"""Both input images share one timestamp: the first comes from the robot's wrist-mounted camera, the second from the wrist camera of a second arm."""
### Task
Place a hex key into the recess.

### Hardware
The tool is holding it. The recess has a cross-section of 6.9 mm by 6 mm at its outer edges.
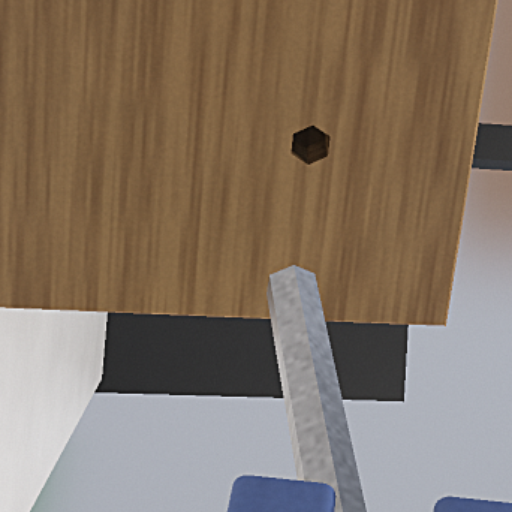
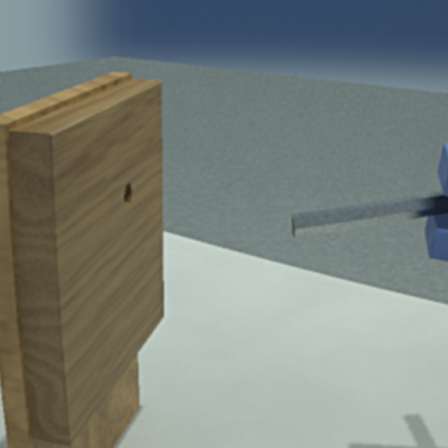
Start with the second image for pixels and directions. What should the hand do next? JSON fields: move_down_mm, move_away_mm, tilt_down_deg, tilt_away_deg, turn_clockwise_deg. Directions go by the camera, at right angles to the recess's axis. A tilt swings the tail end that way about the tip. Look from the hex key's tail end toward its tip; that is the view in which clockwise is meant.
{"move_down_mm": -4.9, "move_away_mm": -1.7, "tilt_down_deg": 12, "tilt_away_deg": -14, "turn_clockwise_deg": 0}
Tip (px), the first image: [290, 281]
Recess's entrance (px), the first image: [310, 145]
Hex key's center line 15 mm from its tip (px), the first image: [309, 381]
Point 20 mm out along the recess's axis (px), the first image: [319, 196]
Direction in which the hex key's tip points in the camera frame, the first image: [-0.21, -0.58, 0.78]
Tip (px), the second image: [291, 226]
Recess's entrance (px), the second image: [128, 194]
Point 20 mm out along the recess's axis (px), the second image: [198, 200]
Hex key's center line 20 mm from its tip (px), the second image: [365, 214]
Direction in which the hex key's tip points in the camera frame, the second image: [-0.99, 0.13, -0.03]
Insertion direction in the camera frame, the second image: [-0.97, -0.04, 0.24]
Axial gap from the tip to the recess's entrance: 4.50 cm
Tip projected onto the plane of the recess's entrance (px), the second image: [128, 212]
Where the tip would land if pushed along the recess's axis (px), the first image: [277, 143]
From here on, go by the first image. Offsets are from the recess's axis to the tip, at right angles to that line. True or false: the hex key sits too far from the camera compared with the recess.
False
